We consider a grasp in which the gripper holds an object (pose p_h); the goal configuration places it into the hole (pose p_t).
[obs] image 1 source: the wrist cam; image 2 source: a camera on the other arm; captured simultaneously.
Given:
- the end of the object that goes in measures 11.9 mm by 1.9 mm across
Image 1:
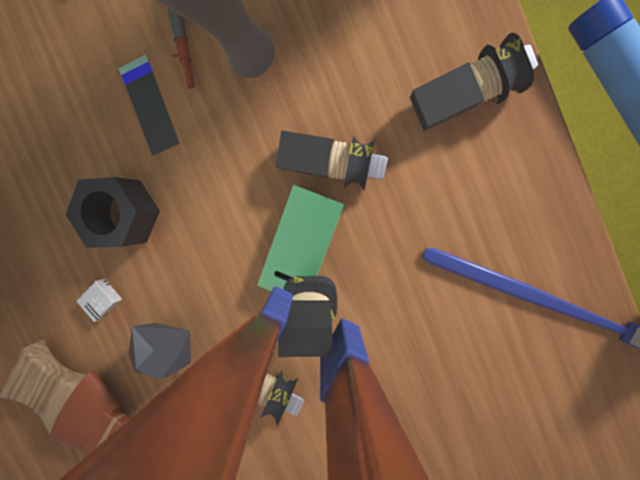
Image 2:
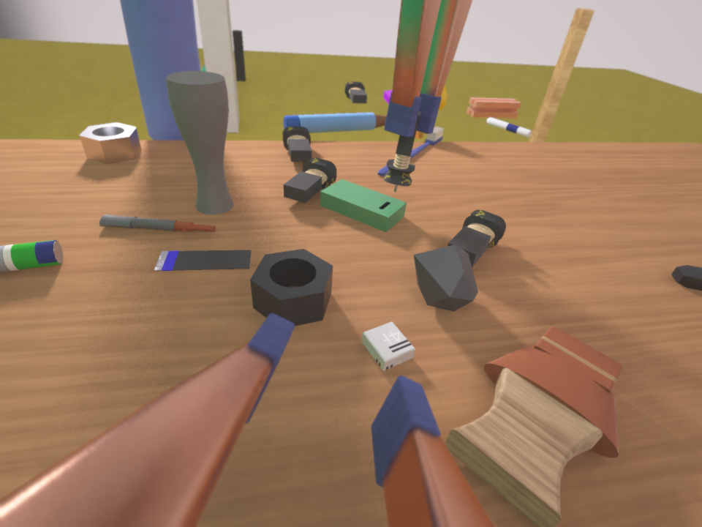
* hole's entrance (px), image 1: [285, 277]
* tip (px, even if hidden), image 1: [310, 290]
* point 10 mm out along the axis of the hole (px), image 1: [280, 281]
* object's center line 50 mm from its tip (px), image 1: [306, 334]
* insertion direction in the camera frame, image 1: [0.13, -0.10, 0.99]
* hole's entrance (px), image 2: [384, 205]
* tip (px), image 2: [395, 189]
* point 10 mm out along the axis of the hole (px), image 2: [386, 193]
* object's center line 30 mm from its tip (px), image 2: [404, 150]
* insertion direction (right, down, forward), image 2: [-0.08, 0.79, 0.60]
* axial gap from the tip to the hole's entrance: 6.4 mm
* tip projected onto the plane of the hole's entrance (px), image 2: [394, 197]
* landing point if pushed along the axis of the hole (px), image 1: [312, 287]

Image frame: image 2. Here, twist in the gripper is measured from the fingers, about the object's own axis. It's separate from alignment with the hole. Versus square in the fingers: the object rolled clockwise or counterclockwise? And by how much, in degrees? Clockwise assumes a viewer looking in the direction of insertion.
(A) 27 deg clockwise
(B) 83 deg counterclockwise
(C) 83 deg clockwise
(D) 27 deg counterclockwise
D

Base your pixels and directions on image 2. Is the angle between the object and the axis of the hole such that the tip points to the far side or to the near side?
near side

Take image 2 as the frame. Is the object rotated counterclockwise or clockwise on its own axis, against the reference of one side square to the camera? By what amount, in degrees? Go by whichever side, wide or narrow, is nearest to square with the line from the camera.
Can't tell exactly from this view: somewhere between 15 deg clockwise and 15 deg counterclockwise. I'd look again from closer, or from another side.

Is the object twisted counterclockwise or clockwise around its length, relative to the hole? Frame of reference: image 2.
counterclockwise

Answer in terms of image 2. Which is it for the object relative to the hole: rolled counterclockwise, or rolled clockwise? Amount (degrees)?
counterclockwise, 21 deg

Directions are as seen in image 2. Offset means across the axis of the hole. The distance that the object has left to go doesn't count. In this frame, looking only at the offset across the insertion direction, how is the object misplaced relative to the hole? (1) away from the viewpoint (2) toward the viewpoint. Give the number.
1
